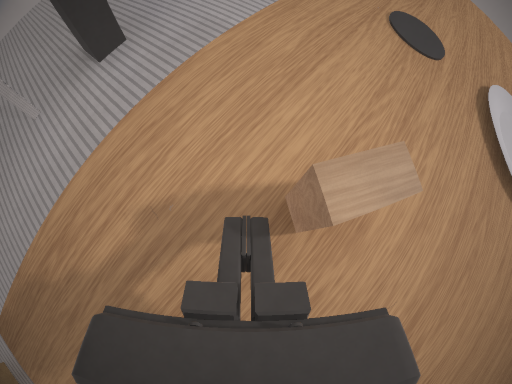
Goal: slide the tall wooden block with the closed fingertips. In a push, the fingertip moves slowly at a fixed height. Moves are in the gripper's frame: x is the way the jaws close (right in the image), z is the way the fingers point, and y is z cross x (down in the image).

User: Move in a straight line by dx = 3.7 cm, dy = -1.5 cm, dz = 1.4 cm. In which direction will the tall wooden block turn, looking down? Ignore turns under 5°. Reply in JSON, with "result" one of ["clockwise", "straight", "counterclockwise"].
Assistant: {"result": "clockwise"}
